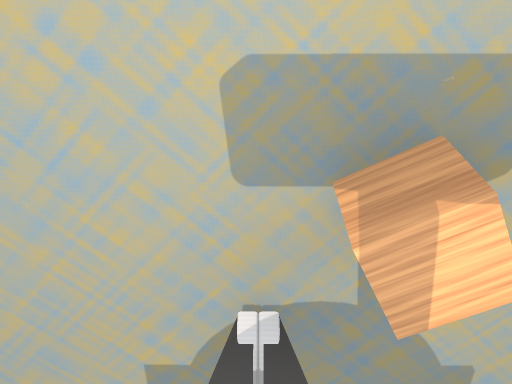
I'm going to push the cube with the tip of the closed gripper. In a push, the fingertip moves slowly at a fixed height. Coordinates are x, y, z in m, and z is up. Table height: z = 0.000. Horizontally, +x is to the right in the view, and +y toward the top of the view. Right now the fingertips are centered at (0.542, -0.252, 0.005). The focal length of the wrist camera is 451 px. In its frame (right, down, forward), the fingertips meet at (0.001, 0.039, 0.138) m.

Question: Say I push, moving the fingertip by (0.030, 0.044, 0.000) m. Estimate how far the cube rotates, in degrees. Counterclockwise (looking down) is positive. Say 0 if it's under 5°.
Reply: -27

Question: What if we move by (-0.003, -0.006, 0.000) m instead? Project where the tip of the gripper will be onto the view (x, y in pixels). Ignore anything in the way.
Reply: (248, 333)

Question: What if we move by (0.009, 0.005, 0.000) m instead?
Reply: (288, 308)

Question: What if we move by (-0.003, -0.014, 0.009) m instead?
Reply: (246, 376)
